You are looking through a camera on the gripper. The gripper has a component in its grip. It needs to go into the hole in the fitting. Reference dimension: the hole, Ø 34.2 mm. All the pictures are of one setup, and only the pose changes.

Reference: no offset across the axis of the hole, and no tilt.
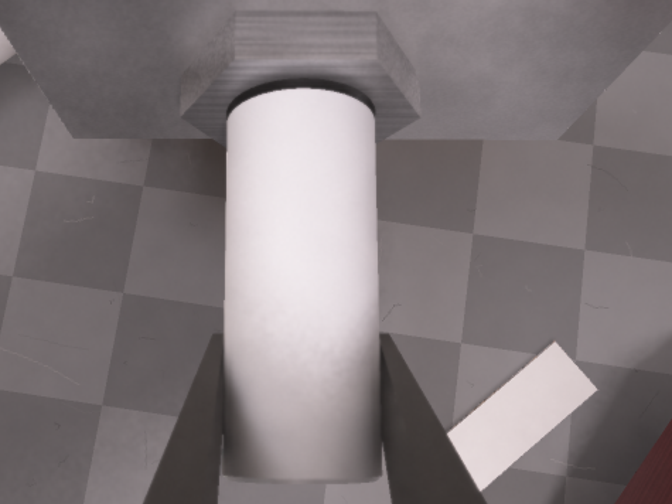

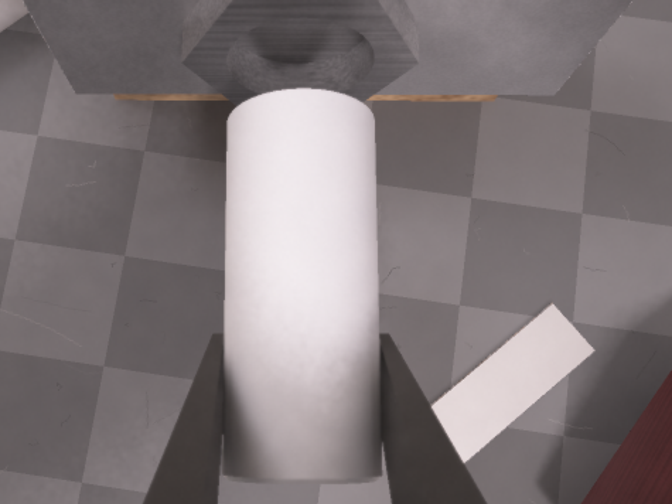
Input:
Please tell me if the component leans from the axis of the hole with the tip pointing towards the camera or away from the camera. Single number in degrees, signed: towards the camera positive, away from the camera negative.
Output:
0
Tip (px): [300, 126]
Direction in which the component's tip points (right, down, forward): [0.00, -0.99, 0.15]

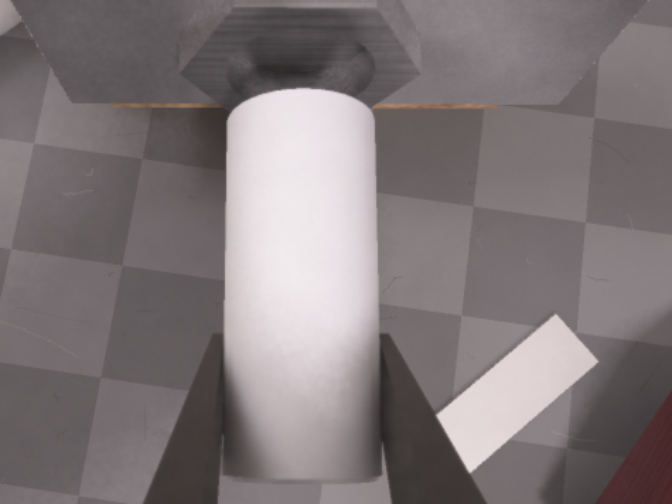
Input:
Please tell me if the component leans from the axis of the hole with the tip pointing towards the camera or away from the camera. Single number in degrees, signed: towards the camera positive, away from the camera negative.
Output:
0
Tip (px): [300, 126]
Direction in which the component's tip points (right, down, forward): [0.00, -0.99, 0.15]

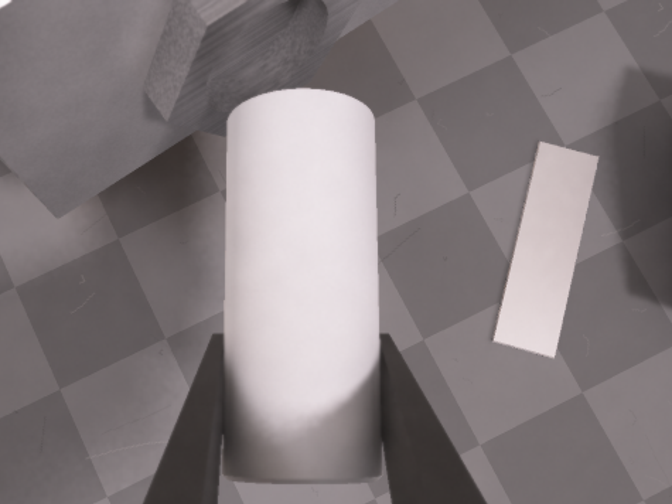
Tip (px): [300, 126]
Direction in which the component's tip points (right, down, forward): [0.00, -0.99, 0.15]

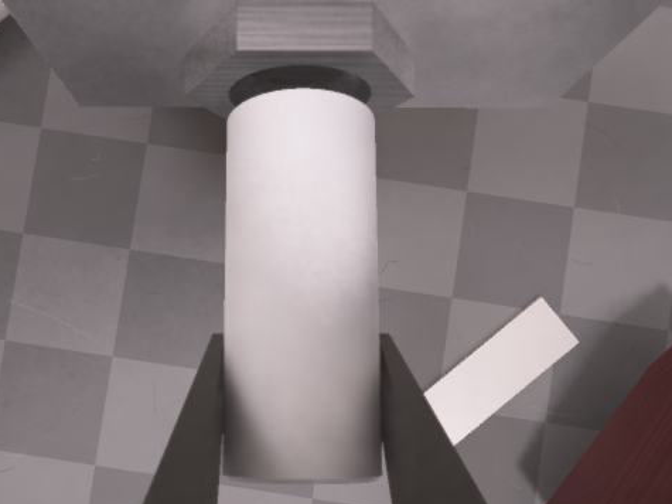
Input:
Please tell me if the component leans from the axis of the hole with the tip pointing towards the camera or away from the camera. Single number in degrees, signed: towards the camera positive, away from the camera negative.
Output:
-6
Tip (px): [300, 126]
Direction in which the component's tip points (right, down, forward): [0.00, -0.99, 0.15]
